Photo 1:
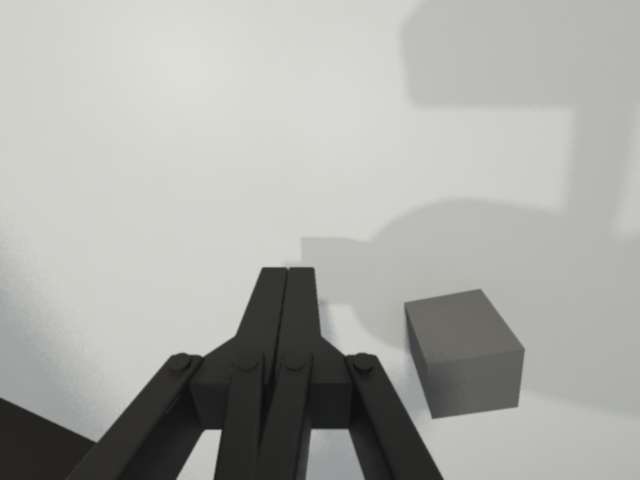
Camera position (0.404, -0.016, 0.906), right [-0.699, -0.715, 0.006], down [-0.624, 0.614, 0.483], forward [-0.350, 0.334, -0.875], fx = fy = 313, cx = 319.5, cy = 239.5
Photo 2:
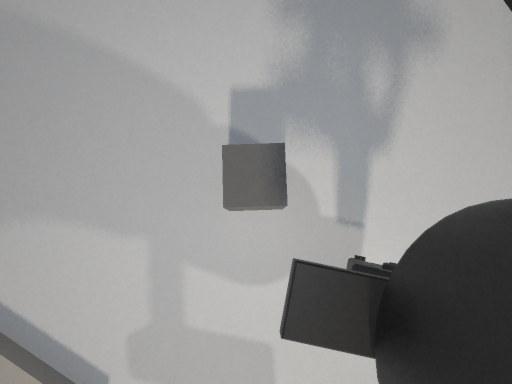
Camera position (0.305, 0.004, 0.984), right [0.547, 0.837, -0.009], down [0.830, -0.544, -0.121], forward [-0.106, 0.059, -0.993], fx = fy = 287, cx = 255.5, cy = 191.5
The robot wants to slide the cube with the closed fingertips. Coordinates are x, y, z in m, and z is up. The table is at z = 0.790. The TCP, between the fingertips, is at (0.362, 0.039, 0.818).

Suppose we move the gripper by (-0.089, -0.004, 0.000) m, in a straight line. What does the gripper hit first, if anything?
The cube

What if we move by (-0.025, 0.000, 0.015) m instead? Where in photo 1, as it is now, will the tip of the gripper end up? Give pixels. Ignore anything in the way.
(338, 355)

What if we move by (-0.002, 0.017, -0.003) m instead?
(263, 310)
